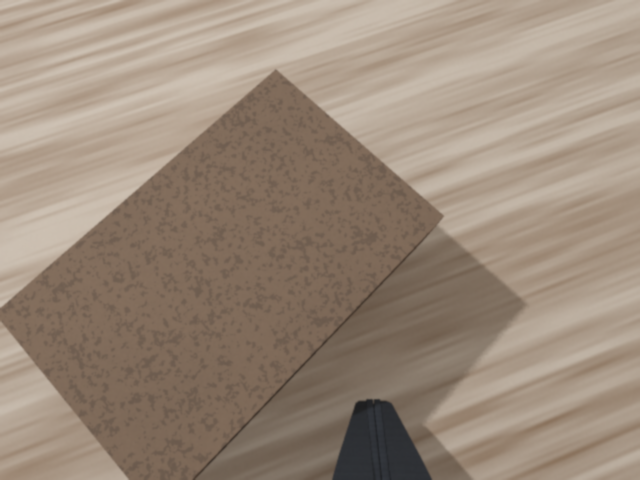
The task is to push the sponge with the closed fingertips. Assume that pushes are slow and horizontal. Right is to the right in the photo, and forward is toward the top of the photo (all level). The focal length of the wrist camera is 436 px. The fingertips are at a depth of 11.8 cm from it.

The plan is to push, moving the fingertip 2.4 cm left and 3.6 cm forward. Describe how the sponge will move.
It slides, and turns counterclockwise by about 15° (seen from above).

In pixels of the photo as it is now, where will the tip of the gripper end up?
(285, 279)

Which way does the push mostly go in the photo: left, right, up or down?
up

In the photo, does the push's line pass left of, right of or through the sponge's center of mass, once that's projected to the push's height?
Right of it

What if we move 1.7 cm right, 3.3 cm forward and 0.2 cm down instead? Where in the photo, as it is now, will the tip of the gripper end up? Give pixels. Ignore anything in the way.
(425, 290)

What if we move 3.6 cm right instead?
(504, 410)
